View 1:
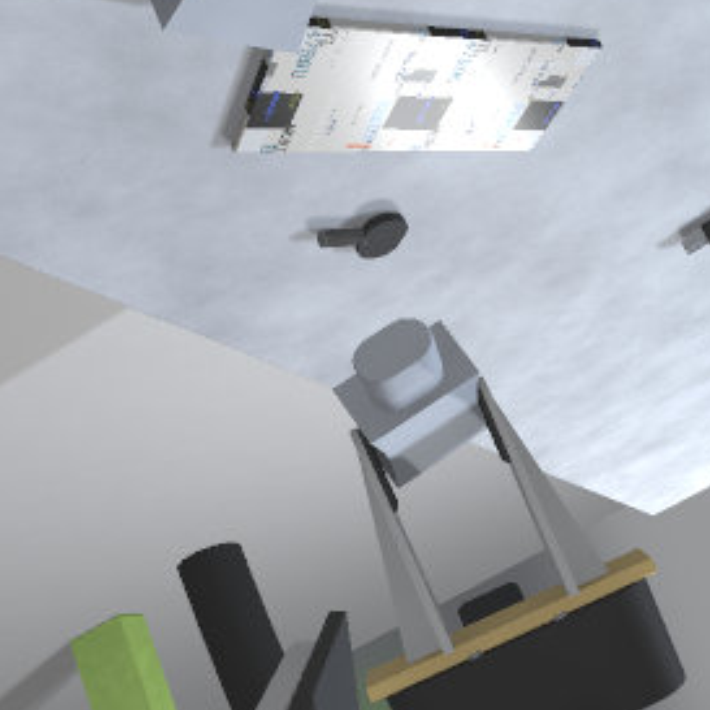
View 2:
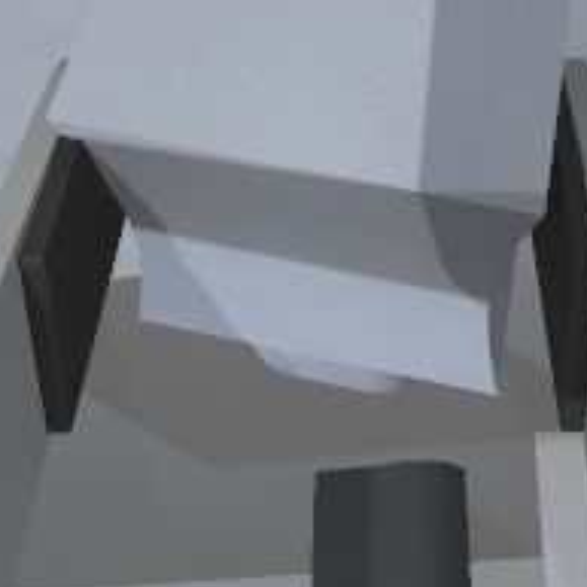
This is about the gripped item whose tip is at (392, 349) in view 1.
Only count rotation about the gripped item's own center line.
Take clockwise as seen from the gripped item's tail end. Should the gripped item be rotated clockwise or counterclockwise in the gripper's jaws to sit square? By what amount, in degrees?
12° counterclockwise
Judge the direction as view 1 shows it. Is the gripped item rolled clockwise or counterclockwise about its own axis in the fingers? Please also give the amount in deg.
12° counterclockwise
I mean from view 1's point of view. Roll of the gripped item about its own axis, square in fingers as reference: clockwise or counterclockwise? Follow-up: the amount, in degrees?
12° counterclockwise
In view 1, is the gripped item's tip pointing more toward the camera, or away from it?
Toward
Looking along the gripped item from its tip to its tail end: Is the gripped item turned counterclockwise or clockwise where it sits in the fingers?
Counterclockwise
